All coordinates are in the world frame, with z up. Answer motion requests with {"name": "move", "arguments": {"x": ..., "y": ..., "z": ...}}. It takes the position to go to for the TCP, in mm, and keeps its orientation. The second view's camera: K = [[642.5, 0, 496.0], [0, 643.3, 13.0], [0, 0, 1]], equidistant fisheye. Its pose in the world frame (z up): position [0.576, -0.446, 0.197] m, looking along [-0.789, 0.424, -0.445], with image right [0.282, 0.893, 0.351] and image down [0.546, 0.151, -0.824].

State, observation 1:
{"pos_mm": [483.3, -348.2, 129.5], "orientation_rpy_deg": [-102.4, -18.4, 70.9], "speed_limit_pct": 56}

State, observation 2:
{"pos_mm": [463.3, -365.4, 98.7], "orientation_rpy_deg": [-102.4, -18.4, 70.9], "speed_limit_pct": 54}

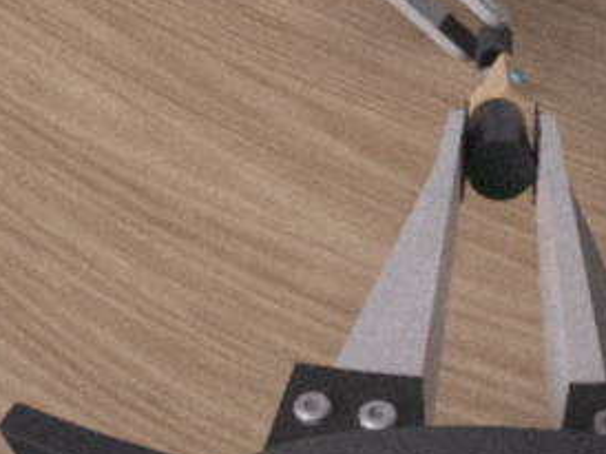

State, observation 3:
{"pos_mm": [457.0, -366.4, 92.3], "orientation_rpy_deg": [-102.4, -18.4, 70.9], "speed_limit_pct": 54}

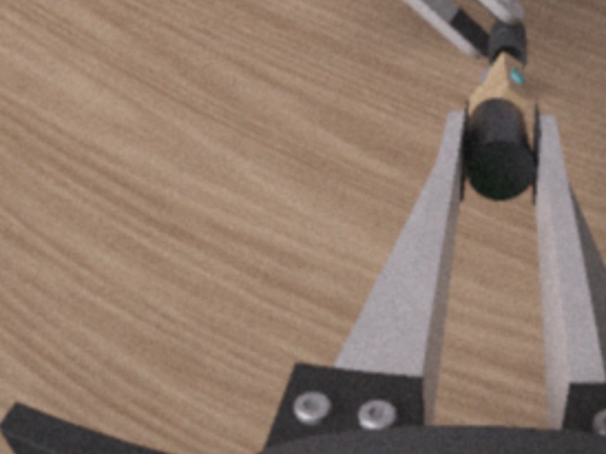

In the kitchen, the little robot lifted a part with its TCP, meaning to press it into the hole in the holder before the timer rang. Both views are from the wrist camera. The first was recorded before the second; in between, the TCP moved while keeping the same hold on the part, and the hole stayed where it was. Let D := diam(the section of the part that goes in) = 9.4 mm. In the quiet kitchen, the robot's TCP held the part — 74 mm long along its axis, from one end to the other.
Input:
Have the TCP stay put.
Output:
{"name": "move", "arguments": {"x": 457.0, "y": -366.4, "z": 92.3}}
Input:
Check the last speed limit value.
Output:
54%
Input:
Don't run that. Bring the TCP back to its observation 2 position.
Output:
{"name": "move", "arguments": {"x": 463.3, "y": -365.4, "z": 98.7}}
